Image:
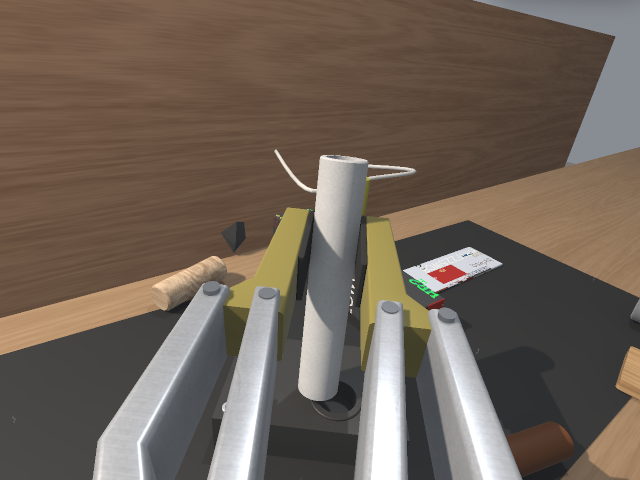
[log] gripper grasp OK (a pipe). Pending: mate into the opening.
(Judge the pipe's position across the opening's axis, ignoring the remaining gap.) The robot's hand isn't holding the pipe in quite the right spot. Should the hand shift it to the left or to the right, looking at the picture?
It should shift it to the right.

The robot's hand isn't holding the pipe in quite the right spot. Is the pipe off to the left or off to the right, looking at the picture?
It's off to the left.

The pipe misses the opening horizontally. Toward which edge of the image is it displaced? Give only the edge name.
left

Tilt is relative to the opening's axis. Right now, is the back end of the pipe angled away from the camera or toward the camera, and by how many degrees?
Away from the camera, 10 degrees

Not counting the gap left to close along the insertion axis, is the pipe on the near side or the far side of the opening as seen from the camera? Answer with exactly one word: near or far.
far

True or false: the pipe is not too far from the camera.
False

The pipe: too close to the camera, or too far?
Too far
